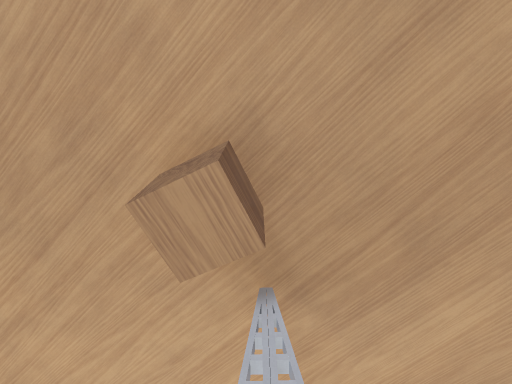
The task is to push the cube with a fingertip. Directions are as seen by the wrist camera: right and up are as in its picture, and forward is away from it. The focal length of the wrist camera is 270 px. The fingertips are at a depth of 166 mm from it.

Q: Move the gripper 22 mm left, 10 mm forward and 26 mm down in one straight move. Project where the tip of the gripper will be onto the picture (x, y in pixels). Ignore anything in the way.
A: (231, 325)

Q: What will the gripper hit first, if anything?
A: Nothing
